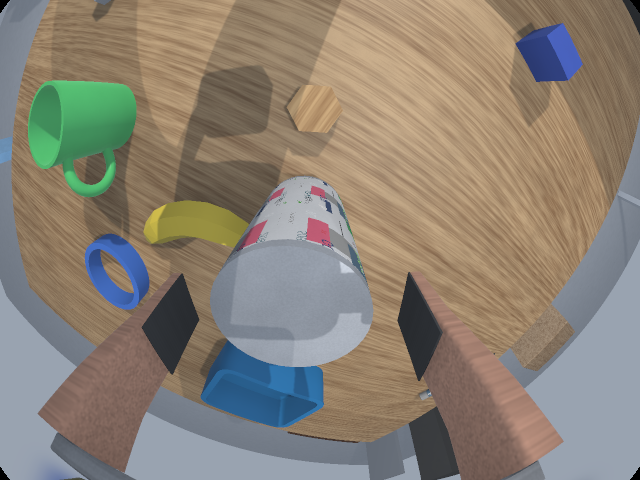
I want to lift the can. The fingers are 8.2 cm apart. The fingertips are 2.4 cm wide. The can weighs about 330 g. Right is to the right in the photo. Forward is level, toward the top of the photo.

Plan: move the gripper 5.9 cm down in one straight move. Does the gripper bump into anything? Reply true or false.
false

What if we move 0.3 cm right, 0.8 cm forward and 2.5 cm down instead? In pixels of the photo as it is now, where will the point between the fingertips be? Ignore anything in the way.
[303, 250]

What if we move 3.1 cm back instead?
[297, 354]

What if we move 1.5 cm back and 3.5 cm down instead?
[299, 281]

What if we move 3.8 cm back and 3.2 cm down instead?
[301, 316]
